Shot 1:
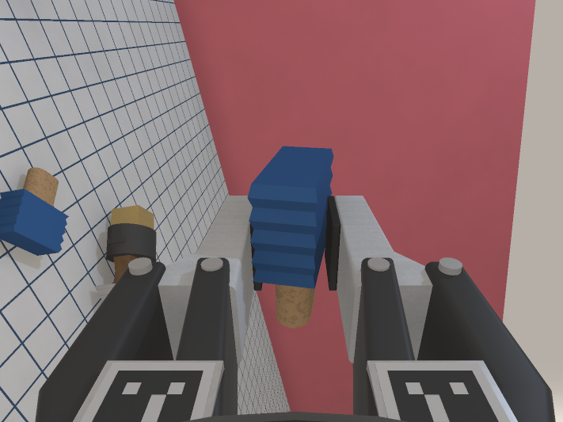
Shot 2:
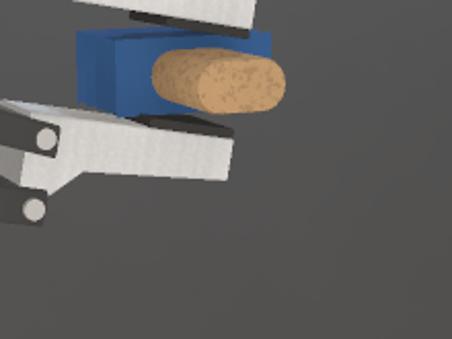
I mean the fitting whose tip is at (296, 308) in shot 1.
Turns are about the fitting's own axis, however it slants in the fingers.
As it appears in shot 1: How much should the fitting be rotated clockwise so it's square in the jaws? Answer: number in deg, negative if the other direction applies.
-11.0
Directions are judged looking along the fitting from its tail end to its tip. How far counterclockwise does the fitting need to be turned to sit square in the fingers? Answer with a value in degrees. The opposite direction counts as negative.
+11.0
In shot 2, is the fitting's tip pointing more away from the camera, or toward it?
Toward
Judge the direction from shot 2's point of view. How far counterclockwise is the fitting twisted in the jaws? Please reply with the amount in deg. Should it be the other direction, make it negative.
+11.0
